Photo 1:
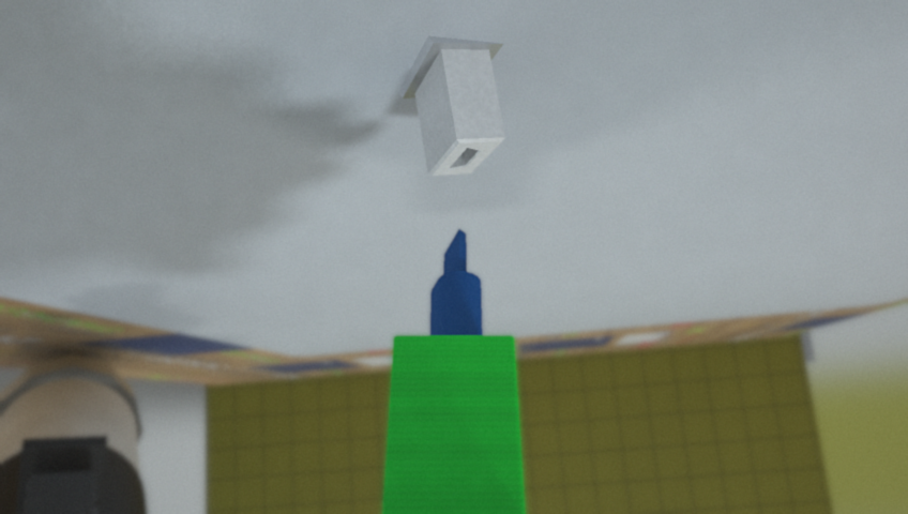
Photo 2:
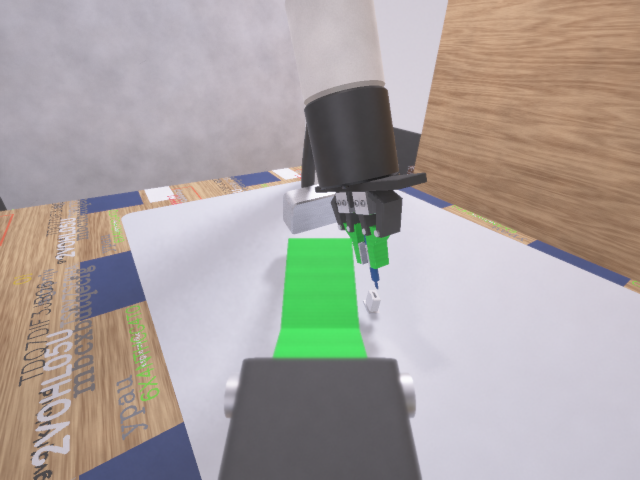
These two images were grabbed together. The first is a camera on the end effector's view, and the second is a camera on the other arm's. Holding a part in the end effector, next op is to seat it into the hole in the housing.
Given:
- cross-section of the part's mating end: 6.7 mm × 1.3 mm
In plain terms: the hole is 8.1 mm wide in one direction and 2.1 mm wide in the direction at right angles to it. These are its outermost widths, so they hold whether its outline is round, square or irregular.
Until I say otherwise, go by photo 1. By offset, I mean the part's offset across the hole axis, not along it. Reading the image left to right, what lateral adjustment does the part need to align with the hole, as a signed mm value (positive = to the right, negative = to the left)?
+3.2 mm
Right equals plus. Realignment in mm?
3.2 mm
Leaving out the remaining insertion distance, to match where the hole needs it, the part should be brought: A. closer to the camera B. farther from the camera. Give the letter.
A
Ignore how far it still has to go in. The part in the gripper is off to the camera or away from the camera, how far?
Away from the camera, 3.3 mm.
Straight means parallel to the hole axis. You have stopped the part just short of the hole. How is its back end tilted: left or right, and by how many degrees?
Left, 7°
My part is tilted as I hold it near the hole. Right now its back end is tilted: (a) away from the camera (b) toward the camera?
b
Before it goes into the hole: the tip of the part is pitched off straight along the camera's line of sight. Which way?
Away from the lens
